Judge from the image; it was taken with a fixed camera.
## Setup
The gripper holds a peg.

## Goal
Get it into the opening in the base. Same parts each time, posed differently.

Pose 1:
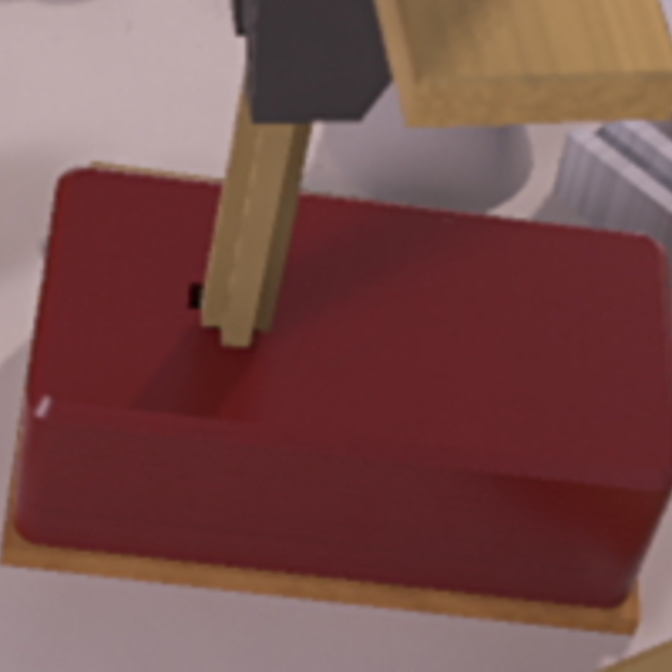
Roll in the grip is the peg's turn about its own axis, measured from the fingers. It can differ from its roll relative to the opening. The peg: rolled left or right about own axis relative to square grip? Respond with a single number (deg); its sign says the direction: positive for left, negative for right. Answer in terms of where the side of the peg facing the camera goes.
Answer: 9

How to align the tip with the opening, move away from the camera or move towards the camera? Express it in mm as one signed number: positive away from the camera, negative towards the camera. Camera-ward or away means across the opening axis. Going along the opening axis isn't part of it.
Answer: 3.4

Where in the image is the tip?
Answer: [235, 319]

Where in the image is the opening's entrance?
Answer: [224, 299]

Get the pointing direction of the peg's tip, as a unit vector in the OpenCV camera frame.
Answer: [-0.14, 0.71, 0.69]

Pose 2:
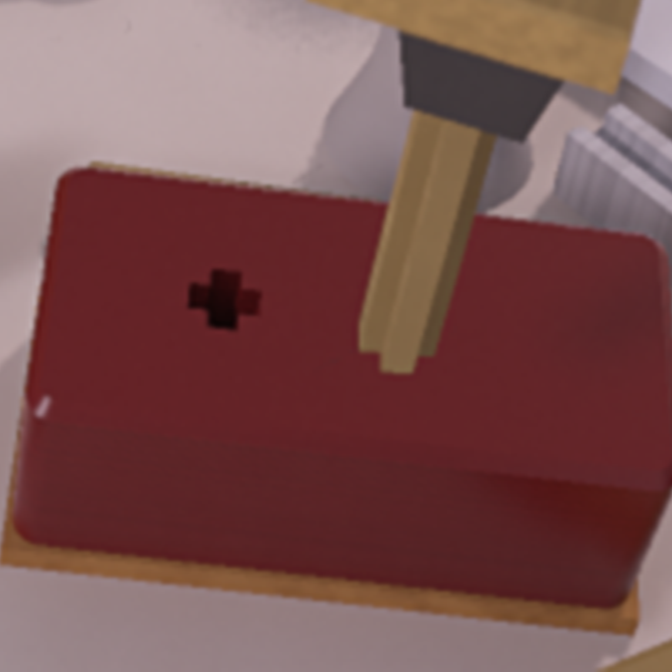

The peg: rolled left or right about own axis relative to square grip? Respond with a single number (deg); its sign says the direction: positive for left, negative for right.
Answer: -16

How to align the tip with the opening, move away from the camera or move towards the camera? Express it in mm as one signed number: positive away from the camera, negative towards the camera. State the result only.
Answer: 17.7

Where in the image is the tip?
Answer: [395, 344]

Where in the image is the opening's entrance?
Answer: [224, 299]

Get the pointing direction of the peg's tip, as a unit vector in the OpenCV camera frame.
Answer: [-0.14, 0.72, 0.68]

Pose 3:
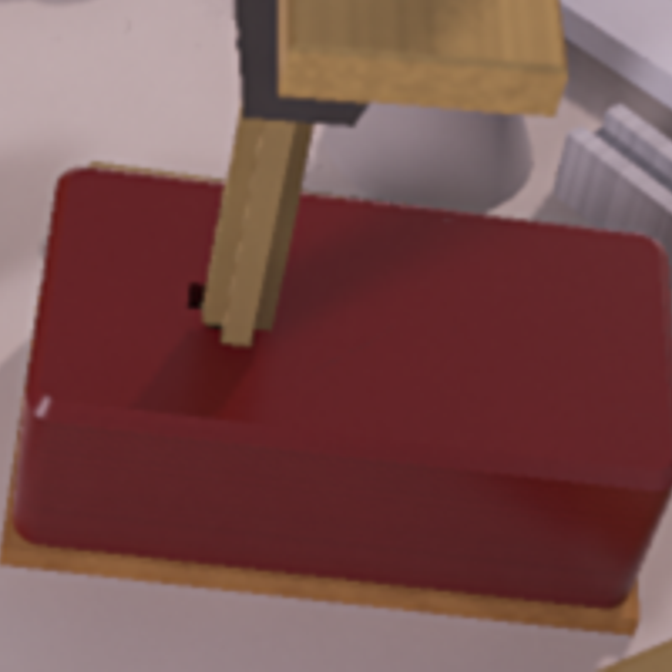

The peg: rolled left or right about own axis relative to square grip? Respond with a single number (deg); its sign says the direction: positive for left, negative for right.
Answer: 3

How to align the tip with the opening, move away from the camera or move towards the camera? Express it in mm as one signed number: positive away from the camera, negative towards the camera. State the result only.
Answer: 3.5

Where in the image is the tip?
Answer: [237, 318]

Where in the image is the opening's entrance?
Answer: [224, 299]

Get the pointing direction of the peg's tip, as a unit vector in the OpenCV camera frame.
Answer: [-0.14, 0.71, 0.69]

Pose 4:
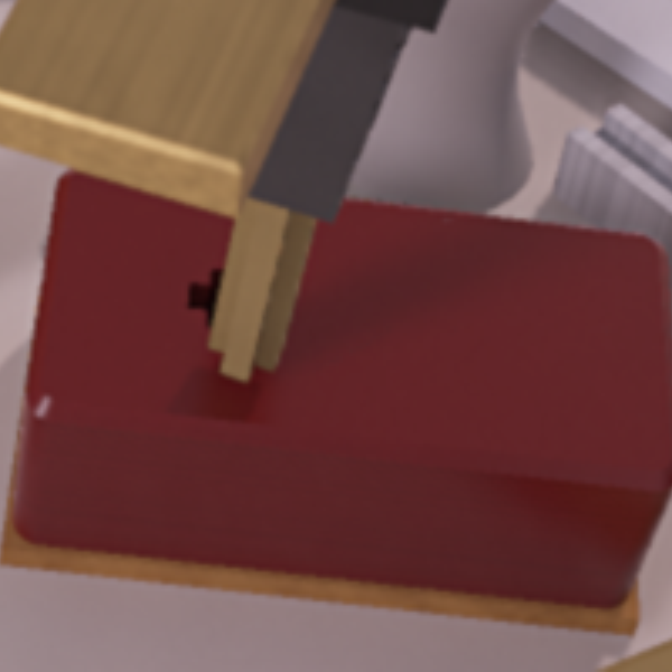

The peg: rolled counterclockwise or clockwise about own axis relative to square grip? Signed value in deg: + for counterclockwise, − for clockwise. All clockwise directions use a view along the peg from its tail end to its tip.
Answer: 0

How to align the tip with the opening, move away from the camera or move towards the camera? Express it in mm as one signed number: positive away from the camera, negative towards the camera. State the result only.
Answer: 8.4

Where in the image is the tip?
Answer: [245, 350]

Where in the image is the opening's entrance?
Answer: [224, 299]

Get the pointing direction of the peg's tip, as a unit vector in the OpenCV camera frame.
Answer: [-0.14, 0.63, 0.77]

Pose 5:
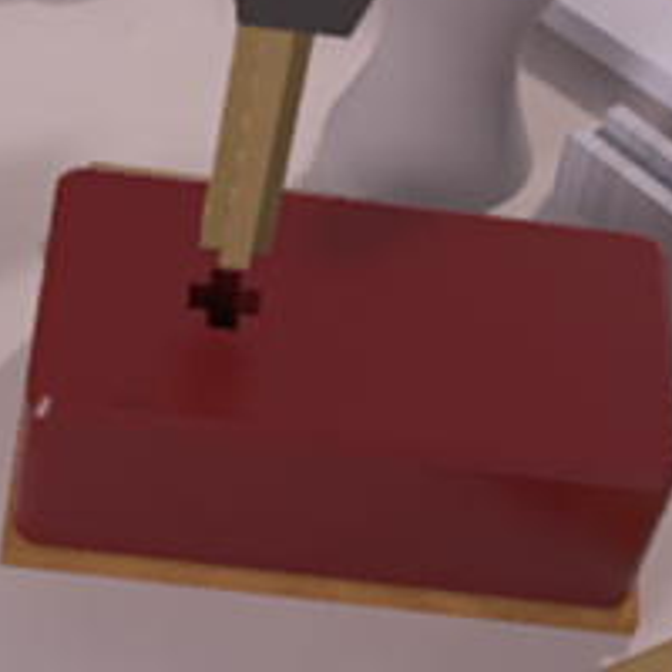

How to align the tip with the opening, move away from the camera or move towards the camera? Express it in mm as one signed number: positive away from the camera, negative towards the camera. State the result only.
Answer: 0.0

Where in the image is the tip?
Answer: [235, 242]

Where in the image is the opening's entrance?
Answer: [224, 299]

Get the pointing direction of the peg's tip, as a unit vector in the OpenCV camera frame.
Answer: [-0.14, 0.71, 0.69]

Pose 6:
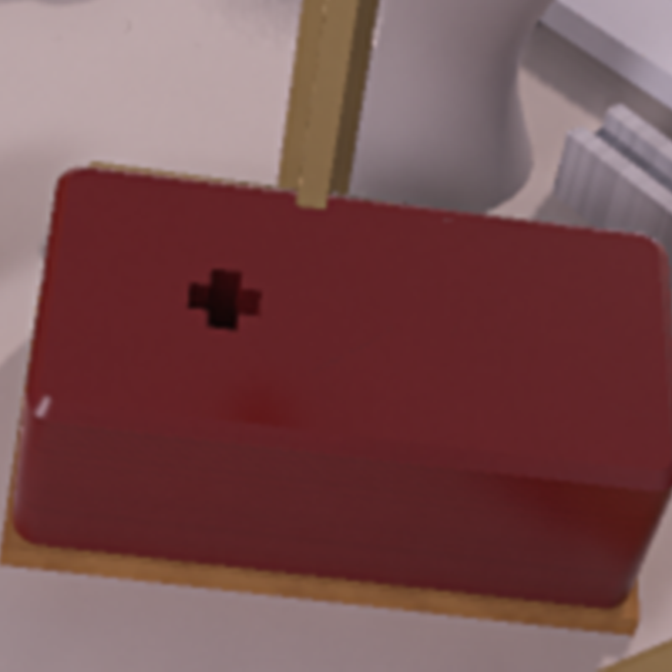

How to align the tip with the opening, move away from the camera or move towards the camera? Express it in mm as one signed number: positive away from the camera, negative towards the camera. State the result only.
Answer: -1.5

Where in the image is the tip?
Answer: [312, 183]

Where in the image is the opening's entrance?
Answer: [224, 299]

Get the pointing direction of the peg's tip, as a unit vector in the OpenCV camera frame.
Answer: [-0.10, 0.76, 0.64]

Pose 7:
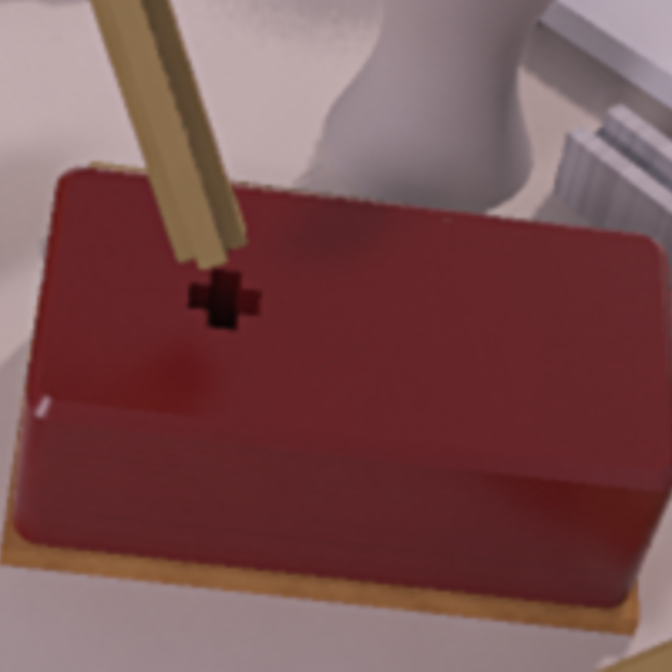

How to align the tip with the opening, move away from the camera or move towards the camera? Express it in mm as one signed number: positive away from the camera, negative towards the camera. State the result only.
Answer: 2.7

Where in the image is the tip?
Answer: [212, 248]

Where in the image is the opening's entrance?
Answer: [224, 299]

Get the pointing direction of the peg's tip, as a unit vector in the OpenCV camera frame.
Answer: [0.24, 0.85, 0.46]
